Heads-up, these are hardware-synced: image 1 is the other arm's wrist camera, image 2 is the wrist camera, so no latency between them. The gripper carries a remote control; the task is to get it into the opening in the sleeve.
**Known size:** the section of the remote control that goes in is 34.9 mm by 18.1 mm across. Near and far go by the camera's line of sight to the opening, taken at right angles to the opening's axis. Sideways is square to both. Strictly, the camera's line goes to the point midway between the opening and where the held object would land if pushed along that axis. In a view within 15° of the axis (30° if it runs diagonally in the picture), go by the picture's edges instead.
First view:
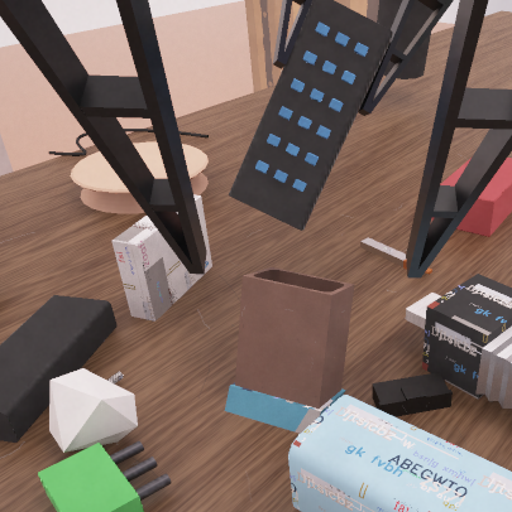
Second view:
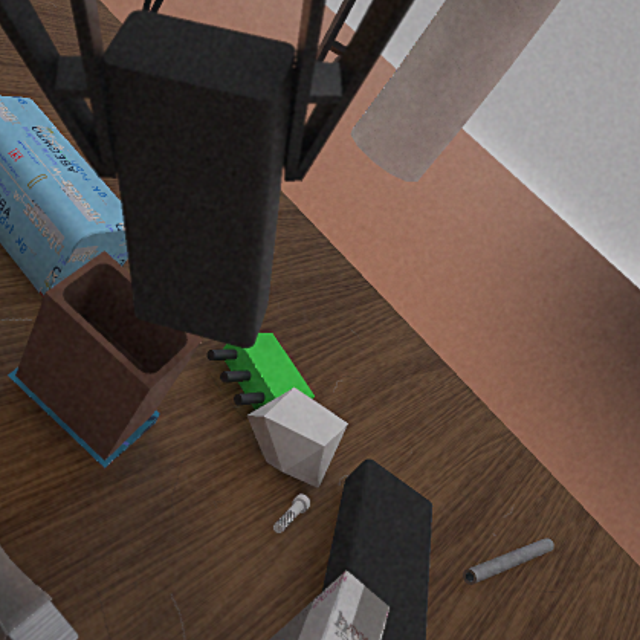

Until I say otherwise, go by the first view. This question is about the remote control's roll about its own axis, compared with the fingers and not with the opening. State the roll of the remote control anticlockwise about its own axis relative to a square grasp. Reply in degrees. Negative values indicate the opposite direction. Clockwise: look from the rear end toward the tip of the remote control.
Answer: -17.5
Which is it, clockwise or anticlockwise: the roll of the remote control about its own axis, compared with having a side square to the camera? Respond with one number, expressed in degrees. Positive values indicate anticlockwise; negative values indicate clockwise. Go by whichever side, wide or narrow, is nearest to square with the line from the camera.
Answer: -6.2
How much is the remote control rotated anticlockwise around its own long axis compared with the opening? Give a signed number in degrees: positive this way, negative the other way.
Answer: 20.4
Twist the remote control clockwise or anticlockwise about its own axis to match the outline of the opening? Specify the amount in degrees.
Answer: Clockwise, 20.4 degrees
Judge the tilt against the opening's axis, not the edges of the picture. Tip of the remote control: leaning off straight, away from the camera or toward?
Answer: Toward
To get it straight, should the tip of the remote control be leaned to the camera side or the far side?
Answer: Lean it 5.3° to the far side.
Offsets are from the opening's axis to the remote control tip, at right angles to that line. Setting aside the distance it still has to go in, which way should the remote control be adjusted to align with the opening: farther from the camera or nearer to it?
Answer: Nearer
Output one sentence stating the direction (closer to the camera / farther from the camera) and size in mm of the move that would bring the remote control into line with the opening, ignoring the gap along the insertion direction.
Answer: Move it 7.5 mm closer to the camera.
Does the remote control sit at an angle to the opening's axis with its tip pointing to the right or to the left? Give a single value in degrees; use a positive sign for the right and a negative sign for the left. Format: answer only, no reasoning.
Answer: -19.3
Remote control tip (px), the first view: (267, 213)
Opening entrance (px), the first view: (299, 280)
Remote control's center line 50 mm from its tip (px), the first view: (314, 106)
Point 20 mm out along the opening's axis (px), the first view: (303, 235)
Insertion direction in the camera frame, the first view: [-0.12, 0.94, 0.31]
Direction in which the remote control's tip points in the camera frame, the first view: [-0.43, 0.88, 0.17]
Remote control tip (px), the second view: (202, 308)
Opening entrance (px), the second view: (126, 316)
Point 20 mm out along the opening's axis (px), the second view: (145, 280)
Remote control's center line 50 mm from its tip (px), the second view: (201, 188)
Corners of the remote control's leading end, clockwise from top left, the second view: (154, 267), (270, 298), (252, 351), (131, 317)
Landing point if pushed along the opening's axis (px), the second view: (171, 355)
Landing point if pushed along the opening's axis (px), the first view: (262, 272)
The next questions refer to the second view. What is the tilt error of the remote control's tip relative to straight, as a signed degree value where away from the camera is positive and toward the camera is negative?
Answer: +8.8°
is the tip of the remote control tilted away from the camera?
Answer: yes
